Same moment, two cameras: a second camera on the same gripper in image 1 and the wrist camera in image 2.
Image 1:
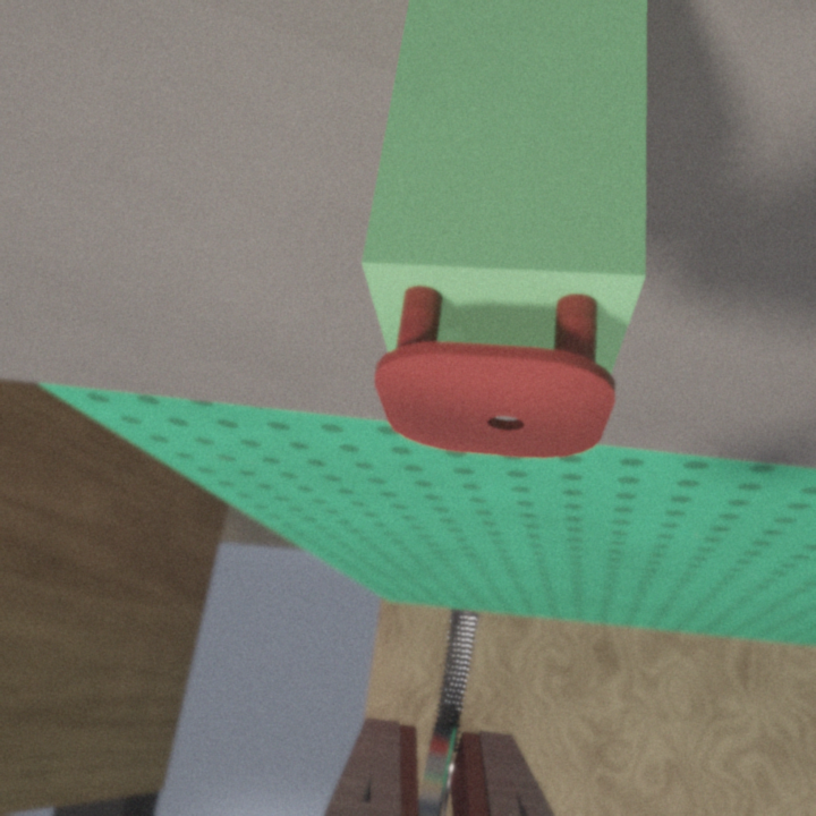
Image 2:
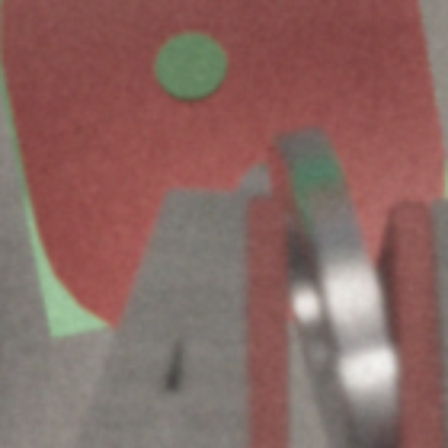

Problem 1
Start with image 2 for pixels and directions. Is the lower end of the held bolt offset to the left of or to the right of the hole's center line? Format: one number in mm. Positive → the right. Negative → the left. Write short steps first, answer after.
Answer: Leading end at (268, 193), hole at (191, 68)
Gap along the axis ≈ 25.9 mm
Pushed straight in, it lands at (238, 93)
Its miss has a component of 46.7 px to the right
Scale that way ≈ 13.96 px/mm
Offset = 46.7 / 13.96 = 3.3 mm
=> 3.3
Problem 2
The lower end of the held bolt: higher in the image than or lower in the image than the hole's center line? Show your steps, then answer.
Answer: Leading end at (268, 193), hole at (191, 68)
Gap along the axis ≈ 25.9 mm
Pushed straight in, it lands at (238, 93)
Its miss has a component of 26.1 px toward the bottom of the picture
Scale that way ≈ 13.67 px/mm
Offset = 26.1 / 13.67 = 1.9 mm
=> Lower
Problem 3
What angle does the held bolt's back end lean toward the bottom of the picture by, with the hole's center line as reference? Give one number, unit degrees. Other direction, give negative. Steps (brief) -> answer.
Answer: Leading end at (268, 193)
20 mm back along its center line: (326, 293)
If it were straight, that would be at (302, 305)
The difference has a component of 11.2 px toward the top of the picture
At about 19.51 px/mm, that's 11.2 / 19.51 = 0.6 mm
Its back end leans asin(0.6 / 20) = 2° that way, so its leading end points toward the bottom of the picture
=> -2
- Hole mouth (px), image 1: (505, 423)
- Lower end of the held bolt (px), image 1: (465, 611)
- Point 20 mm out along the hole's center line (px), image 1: (493, 569)
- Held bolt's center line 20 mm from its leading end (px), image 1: (436, 793)
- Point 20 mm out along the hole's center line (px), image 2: (206, 137)
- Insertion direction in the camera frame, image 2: [-0.06, -0.15, 0.99]
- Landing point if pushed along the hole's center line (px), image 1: (484, 415)
